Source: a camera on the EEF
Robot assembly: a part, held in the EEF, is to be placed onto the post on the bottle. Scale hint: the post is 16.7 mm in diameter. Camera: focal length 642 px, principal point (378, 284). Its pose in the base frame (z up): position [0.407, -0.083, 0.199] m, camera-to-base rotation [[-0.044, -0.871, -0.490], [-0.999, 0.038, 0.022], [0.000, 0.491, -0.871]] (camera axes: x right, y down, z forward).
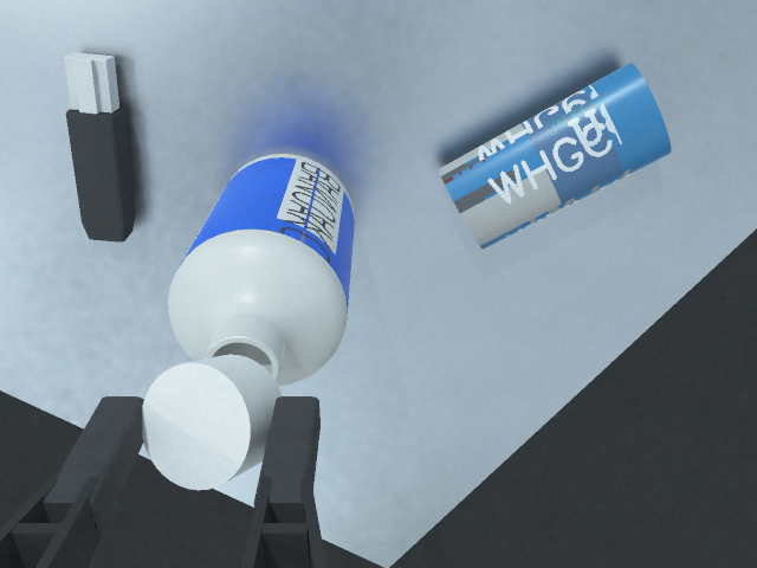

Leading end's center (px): (234, 411)
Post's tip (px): (241, 368)
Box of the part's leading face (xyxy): [185, 354, 285, 468]
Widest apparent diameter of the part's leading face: 115 px
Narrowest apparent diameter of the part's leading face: 99 px
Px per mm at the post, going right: 4.6
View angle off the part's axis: 33°
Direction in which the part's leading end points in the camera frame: [0.31, -0.01, 0.95]
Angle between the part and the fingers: 34°
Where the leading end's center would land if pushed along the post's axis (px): (248, 361)

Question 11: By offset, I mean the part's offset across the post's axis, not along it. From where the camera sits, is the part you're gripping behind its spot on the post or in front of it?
In front

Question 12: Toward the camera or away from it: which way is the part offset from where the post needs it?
Toward

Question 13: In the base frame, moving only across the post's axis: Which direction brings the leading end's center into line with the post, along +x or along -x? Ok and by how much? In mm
-x, 1.7 mm

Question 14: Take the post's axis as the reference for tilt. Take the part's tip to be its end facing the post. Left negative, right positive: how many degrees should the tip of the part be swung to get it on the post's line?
-26°

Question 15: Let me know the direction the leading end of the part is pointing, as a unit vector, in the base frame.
[-0.47, -0.29, -0.83]

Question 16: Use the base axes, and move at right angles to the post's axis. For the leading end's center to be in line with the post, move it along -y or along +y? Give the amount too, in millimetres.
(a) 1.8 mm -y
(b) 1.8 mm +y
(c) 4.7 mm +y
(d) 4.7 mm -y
b

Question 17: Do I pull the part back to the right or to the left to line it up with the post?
left

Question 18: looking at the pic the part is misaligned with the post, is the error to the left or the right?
to the right

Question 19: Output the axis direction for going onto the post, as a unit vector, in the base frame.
[0.00, 0.00, -1.00]

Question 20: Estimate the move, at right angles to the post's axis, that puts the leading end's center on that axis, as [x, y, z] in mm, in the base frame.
[-1.7, 1.8, 0.0]

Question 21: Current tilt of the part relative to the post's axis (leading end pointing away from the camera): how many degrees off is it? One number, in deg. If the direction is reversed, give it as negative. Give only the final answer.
22

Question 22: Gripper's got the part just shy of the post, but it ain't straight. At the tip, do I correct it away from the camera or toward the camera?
Toward
